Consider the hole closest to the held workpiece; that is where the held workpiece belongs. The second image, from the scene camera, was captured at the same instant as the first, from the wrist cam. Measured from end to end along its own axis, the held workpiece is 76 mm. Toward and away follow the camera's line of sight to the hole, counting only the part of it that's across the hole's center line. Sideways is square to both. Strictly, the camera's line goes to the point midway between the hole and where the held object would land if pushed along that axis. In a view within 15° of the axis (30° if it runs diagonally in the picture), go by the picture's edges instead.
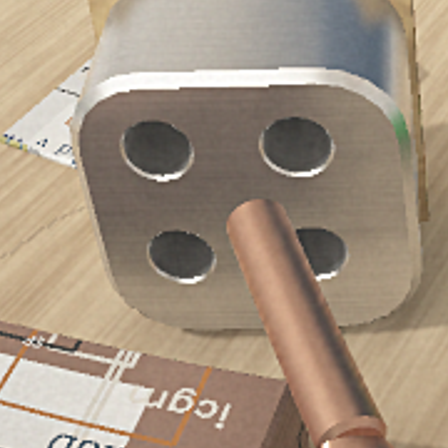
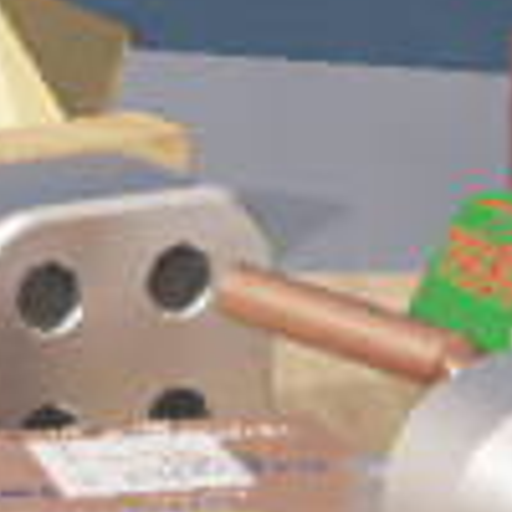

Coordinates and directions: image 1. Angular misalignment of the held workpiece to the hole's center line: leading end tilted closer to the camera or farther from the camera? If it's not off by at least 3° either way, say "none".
none
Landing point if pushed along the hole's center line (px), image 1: (266, 126)
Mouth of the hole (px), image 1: (296, 147)
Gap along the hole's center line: 18 mm
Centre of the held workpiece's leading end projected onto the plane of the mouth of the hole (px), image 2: (156, 255)
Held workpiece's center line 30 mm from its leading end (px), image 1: (340, 413)
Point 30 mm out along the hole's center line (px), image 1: (284, 309)
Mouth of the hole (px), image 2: (180, 279)
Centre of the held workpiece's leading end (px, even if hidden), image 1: (255, 218)
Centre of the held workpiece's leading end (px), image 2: (231, 289)
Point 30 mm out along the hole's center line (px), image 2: (307, 336)
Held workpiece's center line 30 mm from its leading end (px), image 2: (429, 356)
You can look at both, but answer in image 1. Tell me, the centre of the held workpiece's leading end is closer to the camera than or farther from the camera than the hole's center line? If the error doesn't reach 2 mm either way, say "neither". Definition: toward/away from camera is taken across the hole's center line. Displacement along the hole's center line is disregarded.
Closer
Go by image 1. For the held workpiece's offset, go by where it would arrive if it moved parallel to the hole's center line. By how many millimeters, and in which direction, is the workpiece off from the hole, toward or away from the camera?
3 mm toward the camera
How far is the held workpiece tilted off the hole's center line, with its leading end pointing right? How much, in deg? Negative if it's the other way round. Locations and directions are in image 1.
-20
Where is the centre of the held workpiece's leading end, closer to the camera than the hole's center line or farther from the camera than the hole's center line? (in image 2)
Closer
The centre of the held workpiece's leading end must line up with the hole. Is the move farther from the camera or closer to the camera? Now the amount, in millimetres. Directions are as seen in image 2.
Farther, 5 mm
